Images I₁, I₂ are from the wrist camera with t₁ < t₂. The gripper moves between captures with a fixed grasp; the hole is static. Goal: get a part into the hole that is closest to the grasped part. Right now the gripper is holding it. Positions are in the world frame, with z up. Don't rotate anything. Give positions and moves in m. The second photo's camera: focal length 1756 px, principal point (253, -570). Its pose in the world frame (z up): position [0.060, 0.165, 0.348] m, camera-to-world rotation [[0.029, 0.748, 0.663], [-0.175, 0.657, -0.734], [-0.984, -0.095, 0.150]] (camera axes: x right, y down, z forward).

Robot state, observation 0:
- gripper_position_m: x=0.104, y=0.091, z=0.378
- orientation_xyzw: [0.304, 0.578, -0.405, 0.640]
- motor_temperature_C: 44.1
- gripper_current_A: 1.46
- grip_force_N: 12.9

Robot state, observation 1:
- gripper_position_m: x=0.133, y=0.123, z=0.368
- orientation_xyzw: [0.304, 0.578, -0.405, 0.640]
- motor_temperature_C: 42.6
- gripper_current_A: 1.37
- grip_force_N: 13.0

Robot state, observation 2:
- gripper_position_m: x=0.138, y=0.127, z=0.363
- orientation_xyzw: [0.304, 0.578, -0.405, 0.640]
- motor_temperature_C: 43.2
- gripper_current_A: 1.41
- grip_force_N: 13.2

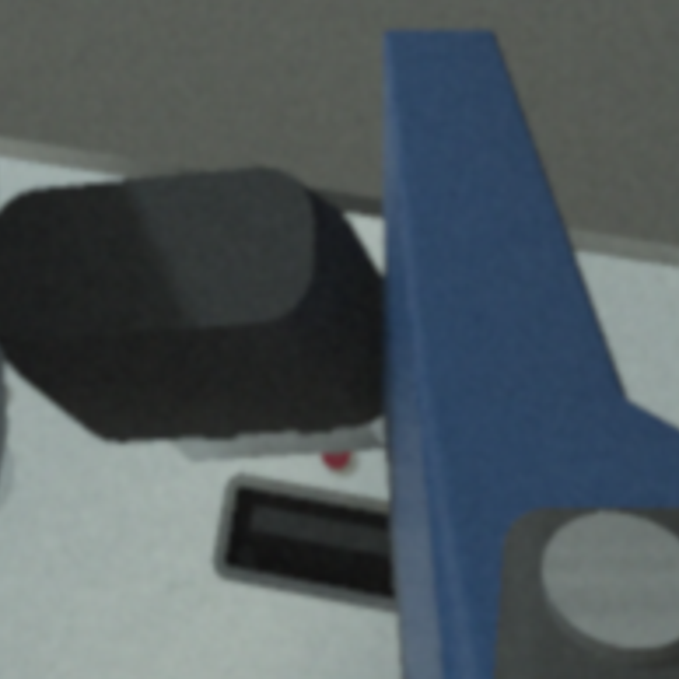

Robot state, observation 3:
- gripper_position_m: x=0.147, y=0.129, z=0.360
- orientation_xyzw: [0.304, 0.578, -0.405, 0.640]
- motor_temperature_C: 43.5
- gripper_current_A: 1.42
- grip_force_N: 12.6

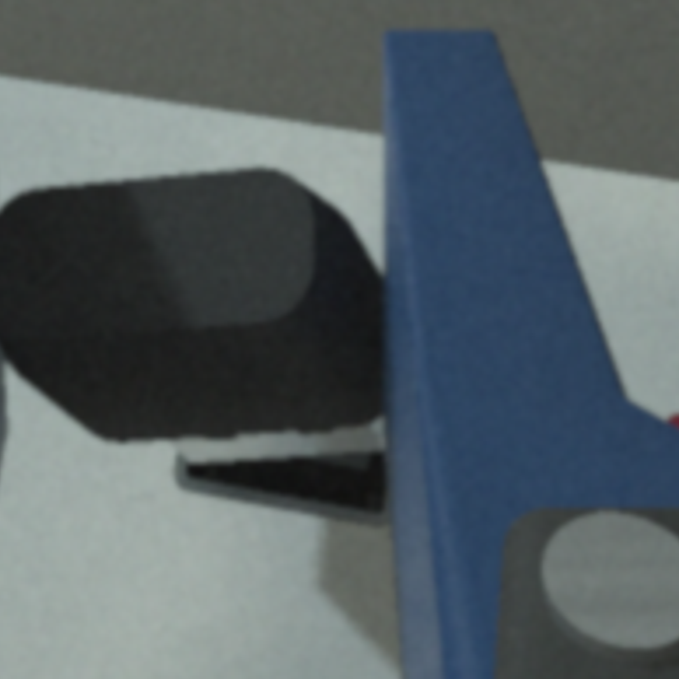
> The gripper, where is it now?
x=0.147, y=0.129, z=0.360
